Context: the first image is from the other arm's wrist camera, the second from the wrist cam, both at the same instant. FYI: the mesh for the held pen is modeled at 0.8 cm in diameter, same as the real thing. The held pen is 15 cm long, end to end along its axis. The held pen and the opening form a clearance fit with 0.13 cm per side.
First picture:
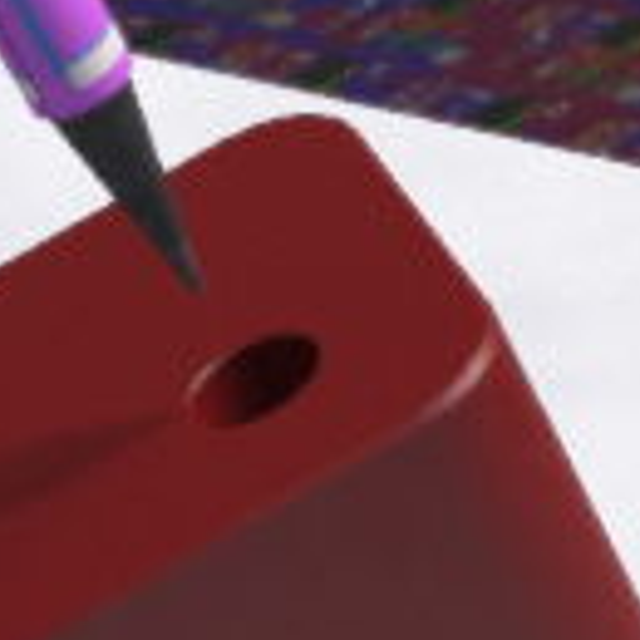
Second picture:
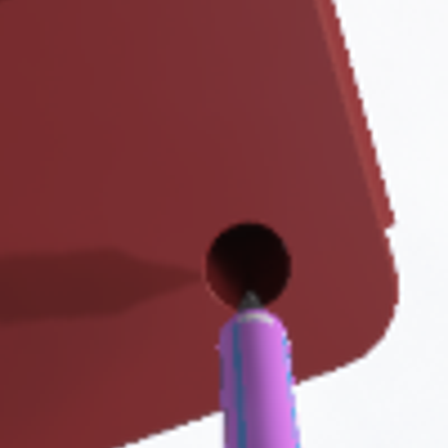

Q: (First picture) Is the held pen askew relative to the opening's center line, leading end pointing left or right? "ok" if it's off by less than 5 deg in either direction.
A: ok
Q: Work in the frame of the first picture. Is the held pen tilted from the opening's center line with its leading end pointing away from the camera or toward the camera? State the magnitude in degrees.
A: 0 deg
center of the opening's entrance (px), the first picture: [252, 379]
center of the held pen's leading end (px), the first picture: [200, 292]
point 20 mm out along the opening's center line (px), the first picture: [132, 165]
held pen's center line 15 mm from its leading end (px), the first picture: [106, 127]
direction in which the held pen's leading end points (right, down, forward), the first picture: [0.40, 0.74, 0.54]
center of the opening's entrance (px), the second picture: [247, 267]
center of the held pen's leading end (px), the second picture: [248, 294]
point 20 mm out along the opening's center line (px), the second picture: [252, 318]
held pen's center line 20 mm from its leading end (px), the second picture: [253, 348]
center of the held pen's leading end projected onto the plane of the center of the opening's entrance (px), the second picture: [246, 273]
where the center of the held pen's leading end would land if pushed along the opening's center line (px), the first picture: [252, 384]
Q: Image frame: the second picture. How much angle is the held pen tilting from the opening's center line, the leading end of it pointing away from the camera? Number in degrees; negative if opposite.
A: 0
